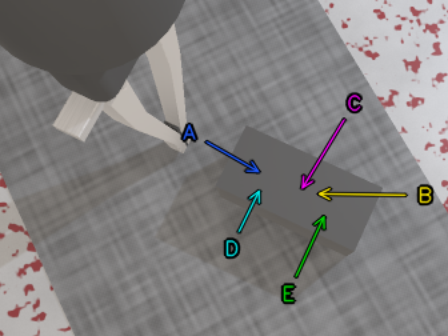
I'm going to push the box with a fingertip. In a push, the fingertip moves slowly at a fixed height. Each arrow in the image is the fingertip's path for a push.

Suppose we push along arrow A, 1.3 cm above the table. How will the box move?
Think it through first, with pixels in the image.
The push goes from (206, 141) to (258, 171).
In the image, it goes mostly right.
The center of mass is at (297, 192).
The push's line passes through the center of mass.
Pushing right, through the center of mass, slides it with almost no turn.
Answer: It slides along with almost no turn.
